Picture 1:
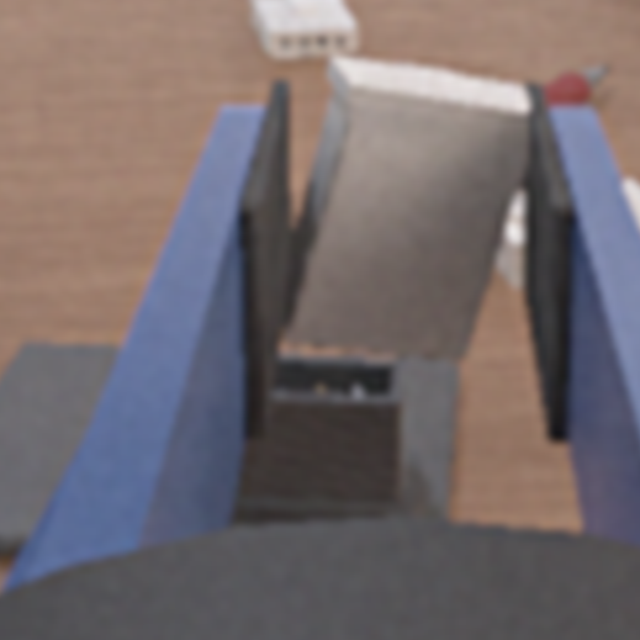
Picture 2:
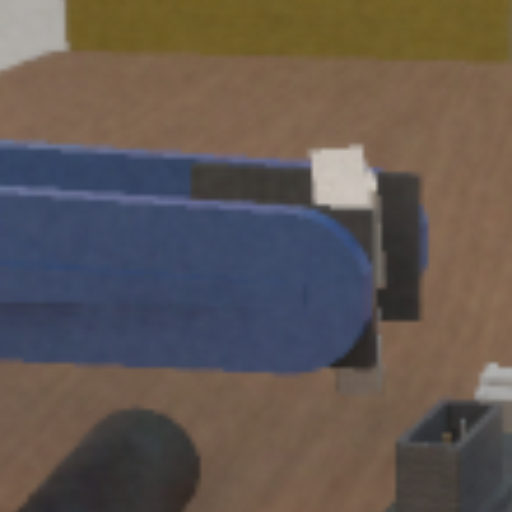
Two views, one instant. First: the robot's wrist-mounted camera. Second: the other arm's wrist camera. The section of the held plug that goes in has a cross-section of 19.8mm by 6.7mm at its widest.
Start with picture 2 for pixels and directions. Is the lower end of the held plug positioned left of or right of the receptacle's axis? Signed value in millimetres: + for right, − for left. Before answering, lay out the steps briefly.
Leading end at [356, 360], receptacle at [450, 422]
Gap along the axis ≈ 10.8 mm
Pushed straight in, it lands at [357, 432]
Its miss has a component of 92.9 px left
Scale that way ≈ 6.91 px/mm
Offset = 92.9 / 6.91 = 13.4 mm
Answer: -13.4
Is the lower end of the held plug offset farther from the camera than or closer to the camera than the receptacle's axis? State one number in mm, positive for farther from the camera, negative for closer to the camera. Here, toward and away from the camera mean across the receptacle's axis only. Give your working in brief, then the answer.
Picture 2: leading end at [356, 360], receptacle at [450, 422]
Picture 1: leading end at [368, 338], receptacle at [301, 376]
Let g be the gap along the axis, d the offset away from picture 2's camera, and s the offset to the right in picture 2
s ≈ -13.5 mm
In picture 2 it looks 8.9 mm out along the axis: 0.95 g + 0.3 d + 0.01 s = 8.9
In picture 1 it looks 6.8 mm across the axis (right is positive): -0.98 d - 0.17 s = 6.8
Solving: g = 11.0 mm, d = -4.6 mm
Answer: -4.6
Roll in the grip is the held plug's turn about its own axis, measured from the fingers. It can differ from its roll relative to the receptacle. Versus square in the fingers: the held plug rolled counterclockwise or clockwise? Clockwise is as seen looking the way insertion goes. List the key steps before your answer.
Across its leading end, its midline runs from [333, 362] to [380, 357]
Square in the fingers, that would run from [334, 358] to [379, 361]
So it's rolled about 18° counterclockwise
Answer: Counterclockwise
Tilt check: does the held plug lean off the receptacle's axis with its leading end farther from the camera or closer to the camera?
Farther
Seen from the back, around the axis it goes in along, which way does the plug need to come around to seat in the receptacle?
Clockwise
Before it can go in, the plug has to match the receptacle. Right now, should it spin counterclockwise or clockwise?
clockwise
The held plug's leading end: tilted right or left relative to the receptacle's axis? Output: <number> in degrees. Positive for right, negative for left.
4
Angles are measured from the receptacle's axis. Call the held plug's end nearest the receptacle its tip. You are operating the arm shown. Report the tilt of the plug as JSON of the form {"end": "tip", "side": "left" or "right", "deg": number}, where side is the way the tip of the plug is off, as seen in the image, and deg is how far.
{"end": "tip", "side": "right", "deg": 4}
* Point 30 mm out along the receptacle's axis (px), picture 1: [298, 120]
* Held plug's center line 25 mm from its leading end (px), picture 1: [435, 113]
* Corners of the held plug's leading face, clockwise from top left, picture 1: [269, 312], [445, 330], [467, 364], [284, 346]
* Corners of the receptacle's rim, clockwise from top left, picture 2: [404, 441], [447, 400], [493, 405], [454, 445]
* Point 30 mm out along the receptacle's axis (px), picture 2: [451, 221]
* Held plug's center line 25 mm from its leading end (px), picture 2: [342, 201]
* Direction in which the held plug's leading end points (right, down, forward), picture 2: [0.02, 0.84, 0.54]
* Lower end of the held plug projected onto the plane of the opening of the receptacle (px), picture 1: [368, 433]
